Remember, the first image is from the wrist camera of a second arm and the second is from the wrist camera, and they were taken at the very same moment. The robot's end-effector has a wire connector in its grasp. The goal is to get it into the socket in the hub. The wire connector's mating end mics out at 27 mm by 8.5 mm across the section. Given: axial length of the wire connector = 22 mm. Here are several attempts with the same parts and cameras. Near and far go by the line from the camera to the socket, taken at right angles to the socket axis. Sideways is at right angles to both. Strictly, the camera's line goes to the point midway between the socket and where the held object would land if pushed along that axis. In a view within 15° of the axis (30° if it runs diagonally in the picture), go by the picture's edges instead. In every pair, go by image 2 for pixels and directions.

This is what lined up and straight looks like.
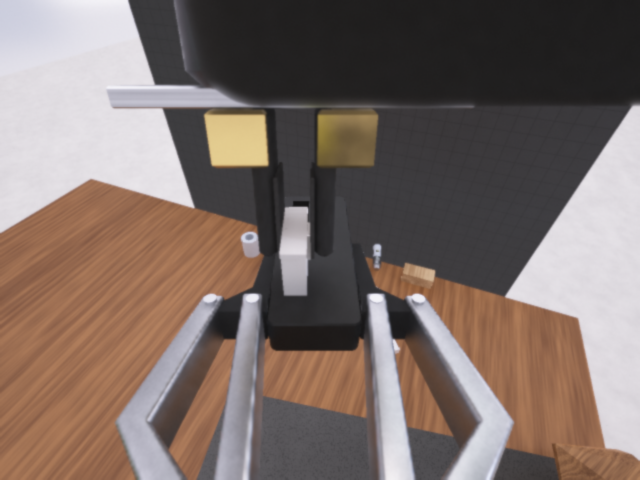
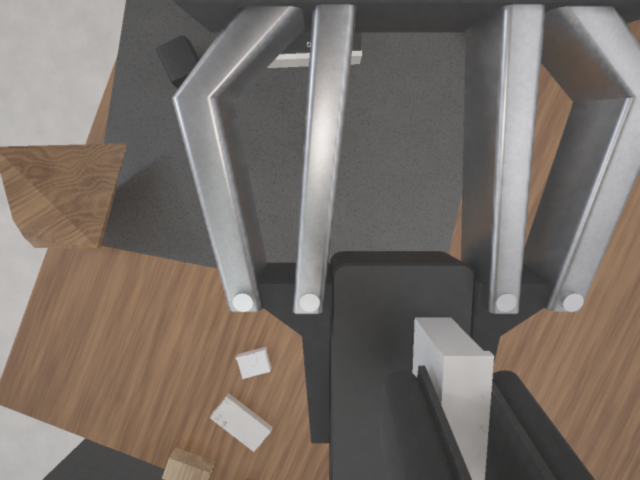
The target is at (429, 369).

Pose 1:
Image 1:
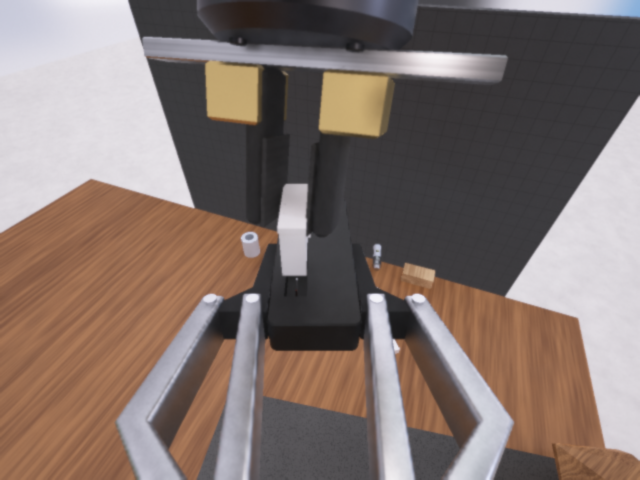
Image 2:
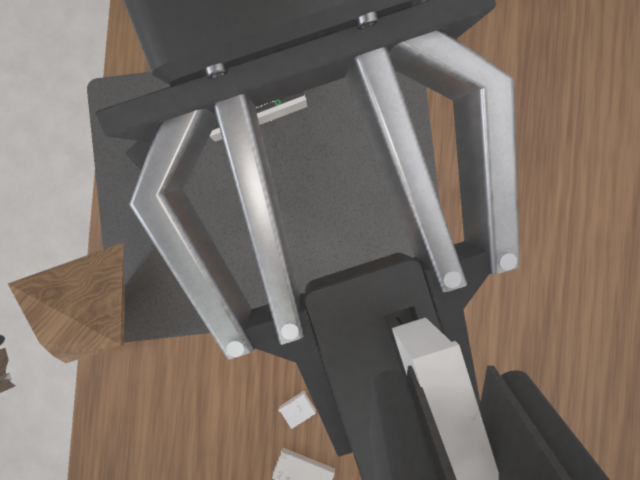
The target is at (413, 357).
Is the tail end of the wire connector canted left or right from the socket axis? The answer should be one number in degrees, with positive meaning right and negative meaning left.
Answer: 0

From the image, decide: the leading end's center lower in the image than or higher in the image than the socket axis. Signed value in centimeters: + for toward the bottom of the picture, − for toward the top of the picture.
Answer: 0.00

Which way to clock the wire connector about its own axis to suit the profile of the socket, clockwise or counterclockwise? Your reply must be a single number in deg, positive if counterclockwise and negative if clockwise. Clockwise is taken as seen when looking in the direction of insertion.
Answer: 0
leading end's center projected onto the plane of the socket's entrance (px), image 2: (413, 357)

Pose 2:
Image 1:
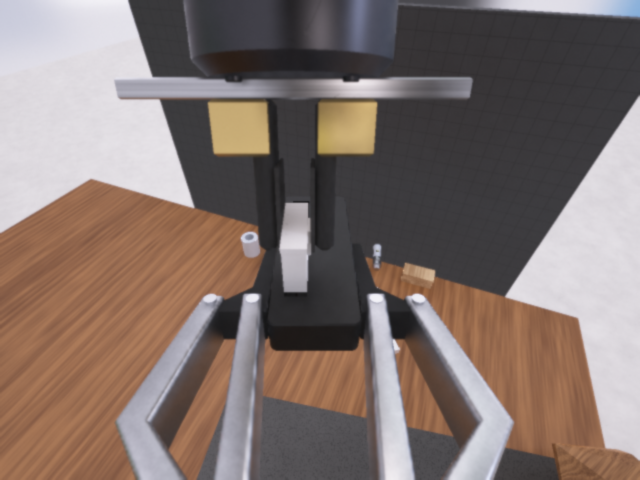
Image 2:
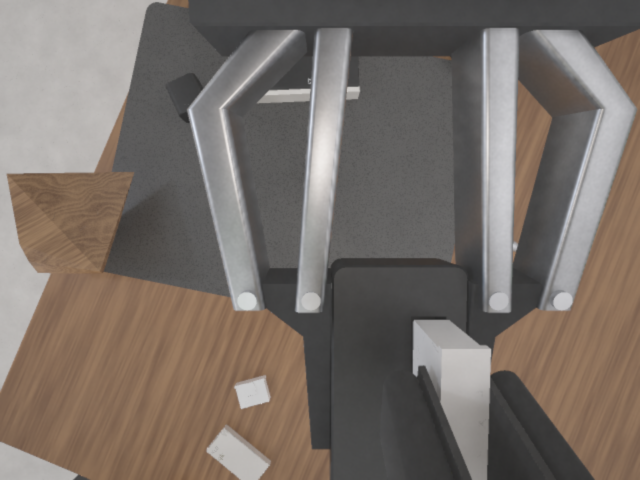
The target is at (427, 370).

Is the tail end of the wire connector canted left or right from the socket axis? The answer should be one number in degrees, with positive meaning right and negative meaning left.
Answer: 0

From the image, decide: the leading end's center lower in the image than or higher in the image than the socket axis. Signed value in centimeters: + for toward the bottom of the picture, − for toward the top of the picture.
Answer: 0.00

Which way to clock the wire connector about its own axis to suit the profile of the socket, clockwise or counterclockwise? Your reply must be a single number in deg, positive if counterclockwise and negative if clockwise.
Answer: 0
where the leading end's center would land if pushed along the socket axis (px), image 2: (427, 370)

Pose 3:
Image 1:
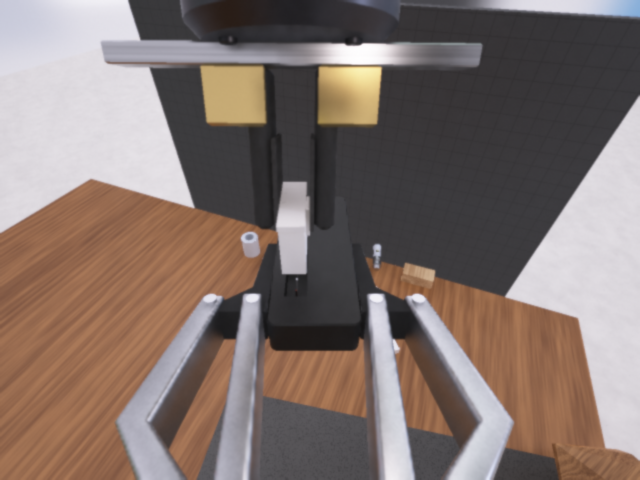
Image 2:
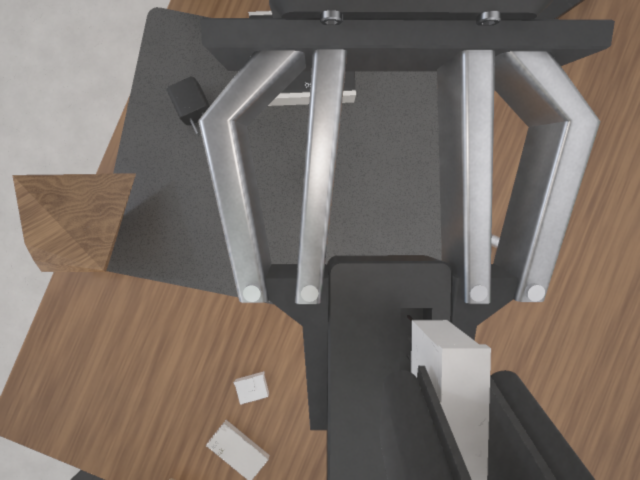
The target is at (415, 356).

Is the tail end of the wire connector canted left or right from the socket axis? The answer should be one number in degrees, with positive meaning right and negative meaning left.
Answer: 1

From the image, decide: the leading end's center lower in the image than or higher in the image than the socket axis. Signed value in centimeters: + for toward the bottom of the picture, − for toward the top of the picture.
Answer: 0.00

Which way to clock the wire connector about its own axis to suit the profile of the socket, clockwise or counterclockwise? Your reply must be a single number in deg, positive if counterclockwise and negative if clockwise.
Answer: 0
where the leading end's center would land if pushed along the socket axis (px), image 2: (415, 356)

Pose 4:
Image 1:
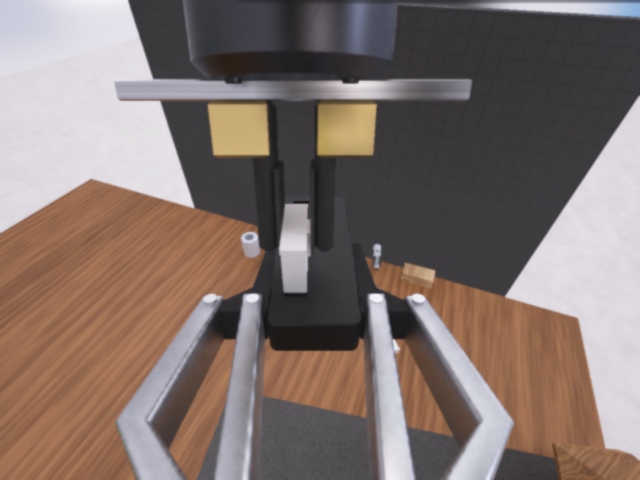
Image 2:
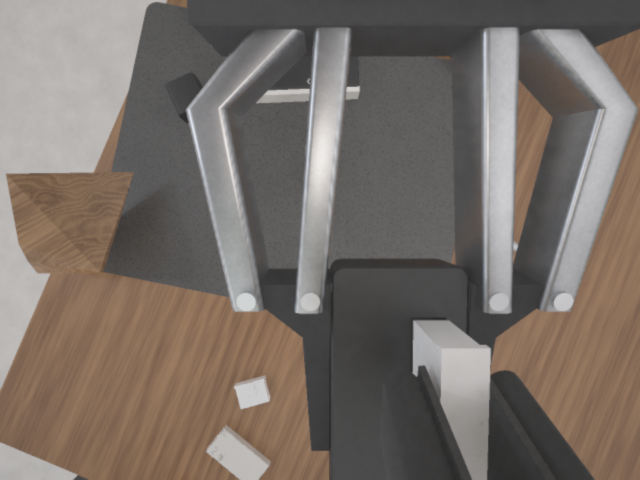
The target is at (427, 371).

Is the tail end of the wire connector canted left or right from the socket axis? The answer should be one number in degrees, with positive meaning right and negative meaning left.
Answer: 0

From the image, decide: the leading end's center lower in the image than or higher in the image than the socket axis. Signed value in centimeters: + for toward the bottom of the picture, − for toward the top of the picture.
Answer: 0.00

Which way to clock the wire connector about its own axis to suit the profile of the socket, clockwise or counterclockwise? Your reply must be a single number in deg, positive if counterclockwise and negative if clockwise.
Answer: 0
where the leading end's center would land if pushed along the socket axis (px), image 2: (427, 371)

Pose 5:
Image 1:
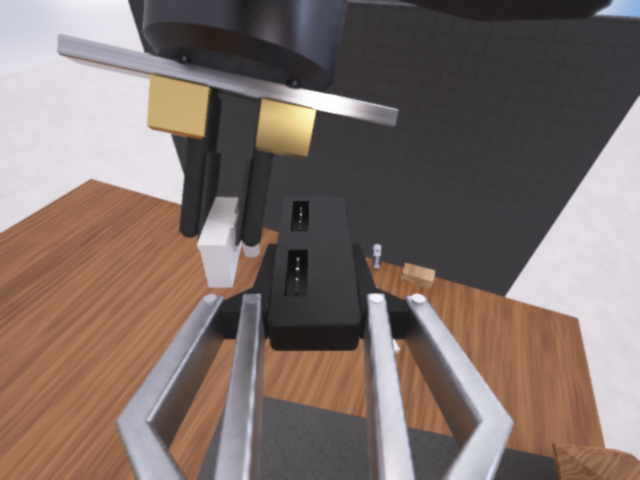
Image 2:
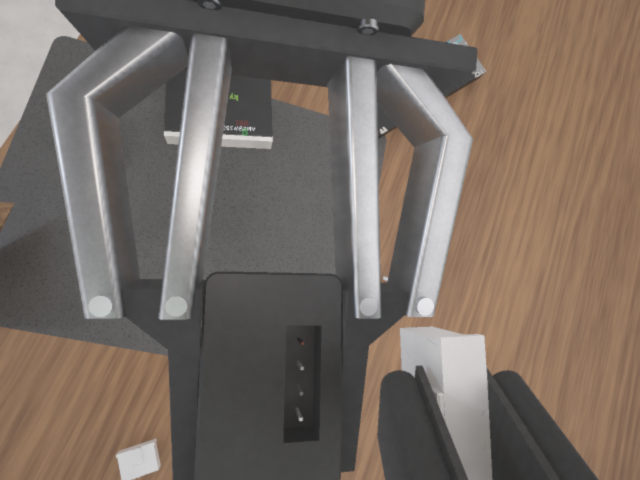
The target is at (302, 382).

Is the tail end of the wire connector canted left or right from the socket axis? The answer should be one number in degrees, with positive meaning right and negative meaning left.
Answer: -3

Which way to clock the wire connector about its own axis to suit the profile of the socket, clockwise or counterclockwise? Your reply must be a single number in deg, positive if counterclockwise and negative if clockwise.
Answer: -2
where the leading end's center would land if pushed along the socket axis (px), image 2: (409, 378)
